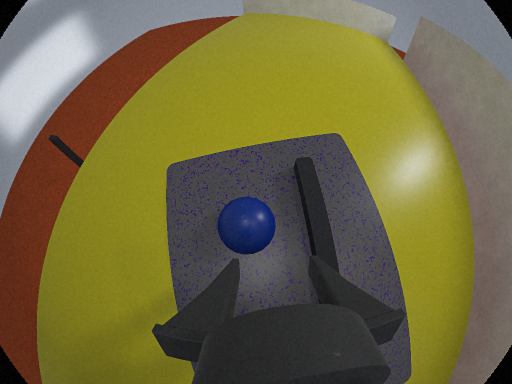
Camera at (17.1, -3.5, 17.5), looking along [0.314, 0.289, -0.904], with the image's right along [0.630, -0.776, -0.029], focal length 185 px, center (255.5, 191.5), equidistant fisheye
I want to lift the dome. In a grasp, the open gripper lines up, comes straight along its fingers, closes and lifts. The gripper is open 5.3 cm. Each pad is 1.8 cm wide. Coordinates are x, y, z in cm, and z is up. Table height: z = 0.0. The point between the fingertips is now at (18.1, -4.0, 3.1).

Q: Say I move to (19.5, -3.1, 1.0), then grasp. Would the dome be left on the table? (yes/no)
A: yes

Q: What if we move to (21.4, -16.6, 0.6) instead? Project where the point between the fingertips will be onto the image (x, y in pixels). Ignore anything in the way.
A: (388, 305)

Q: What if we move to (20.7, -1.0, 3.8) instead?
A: (265, 216)
